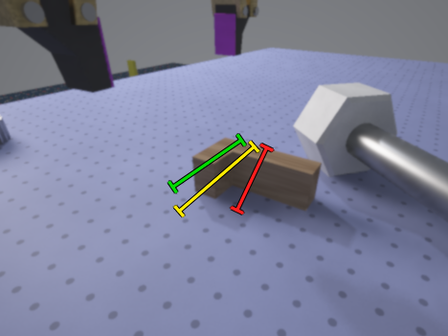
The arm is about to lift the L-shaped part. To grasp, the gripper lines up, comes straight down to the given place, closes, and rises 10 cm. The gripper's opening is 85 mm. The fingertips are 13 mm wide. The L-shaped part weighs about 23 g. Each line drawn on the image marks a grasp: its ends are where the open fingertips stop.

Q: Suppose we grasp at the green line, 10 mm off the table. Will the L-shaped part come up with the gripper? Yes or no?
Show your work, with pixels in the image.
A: Open fingertips: [172, 187] and [241, 140]
Way in: clear.
The fingers overlap it by 16 mm from their tips.
They only catch its edge, so the first finger pushes it aside.
Answer: No
